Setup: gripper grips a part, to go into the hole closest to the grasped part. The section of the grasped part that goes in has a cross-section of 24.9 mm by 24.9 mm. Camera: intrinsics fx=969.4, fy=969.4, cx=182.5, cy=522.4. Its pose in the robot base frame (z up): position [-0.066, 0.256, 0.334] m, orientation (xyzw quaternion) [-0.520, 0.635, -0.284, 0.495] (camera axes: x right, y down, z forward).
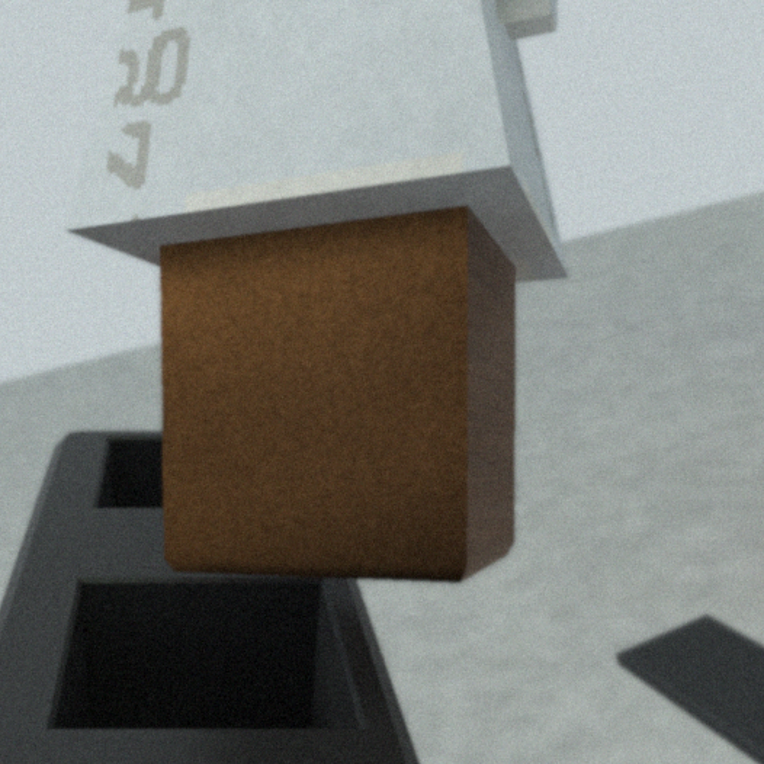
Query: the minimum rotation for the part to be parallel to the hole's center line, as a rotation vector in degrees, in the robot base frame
[2, -21, -7]
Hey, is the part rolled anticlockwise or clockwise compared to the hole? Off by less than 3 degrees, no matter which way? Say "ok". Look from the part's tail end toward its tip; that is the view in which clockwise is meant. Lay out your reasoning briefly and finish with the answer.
Across its tip, its midline runs from (230, 559) to (486, 567)
Matched to the hole, that would run from (219, 565) to (482, 561)
So it's rolled about 26° clockwise
Answer: Clockwise
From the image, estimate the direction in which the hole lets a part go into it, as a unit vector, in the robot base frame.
[0.05, 0.33, -0.94]
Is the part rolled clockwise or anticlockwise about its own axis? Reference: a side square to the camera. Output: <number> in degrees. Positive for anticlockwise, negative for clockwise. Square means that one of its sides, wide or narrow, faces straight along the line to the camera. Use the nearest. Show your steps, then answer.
Across its tip, its midline runs from (230, 559) to (486, 567)
Square to the camera, that would run from (220, 563) to (487, 563)
So it's rolled about 17° clockwise
Answer: -17
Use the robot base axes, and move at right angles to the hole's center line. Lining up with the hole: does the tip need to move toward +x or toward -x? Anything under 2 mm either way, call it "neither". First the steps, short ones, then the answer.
Move to the right ≈ -13.1 mm, along [-0.08, -0.94, -0.34]
Move away from the viewer ≈ -1.3 mm, along [1.00, -0.09, 0.02]
x: -13.1 × -0.08 + -1.3 × 1.0 = -0.3 mm
Answer: neither
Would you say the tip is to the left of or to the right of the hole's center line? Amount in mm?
Right, 13.1 mm
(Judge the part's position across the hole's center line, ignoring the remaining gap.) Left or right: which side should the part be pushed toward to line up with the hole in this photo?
left
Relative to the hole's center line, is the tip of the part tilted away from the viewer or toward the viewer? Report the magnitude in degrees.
Toward, 22 degrees
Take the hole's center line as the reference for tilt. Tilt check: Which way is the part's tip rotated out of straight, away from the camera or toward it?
The tip is rotated 22° toward the camera.
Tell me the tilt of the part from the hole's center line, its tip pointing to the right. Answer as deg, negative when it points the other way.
3
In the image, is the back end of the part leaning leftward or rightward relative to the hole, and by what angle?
Leftward, 3°
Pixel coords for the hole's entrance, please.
(203, 643)
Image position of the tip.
(350, 563)
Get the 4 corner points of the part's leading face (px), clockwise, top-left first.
(174, 572), (275, 549), (506, 555), (460, 583)
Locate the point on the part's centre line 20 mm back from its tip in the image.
(349, 339)
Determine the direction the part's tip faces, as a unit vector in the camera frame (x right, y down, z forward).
[0.01, 1.00, 0.06]
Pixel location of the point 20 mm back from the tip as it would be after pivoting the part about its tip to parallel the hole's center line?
(368, 345)
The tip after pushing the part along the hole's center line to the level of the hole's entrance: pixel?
(344, 644)
